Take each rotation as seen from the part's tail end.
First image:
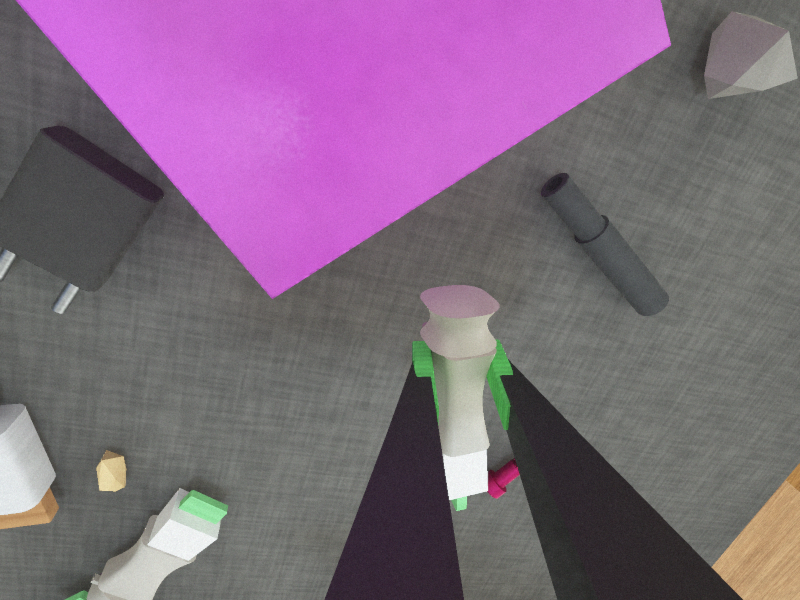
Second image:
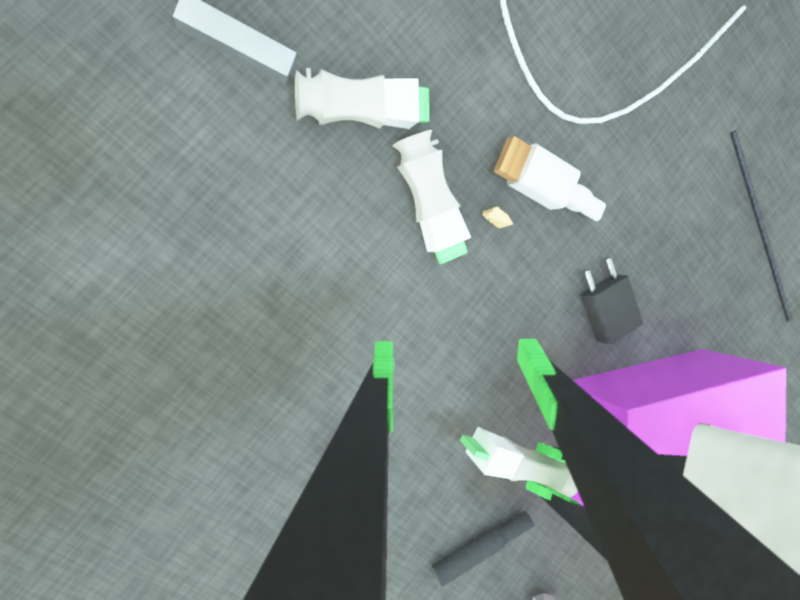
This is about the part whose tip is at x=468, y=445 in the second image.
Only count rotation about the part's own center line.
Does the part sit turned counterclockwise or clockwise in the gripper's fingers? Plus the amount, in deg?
Counterclockwise, 15.0 deg
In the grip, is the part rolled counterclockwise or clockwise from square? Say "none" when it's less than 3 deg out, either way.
Counterclockwise
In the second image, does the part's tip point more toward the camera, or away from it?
Toward
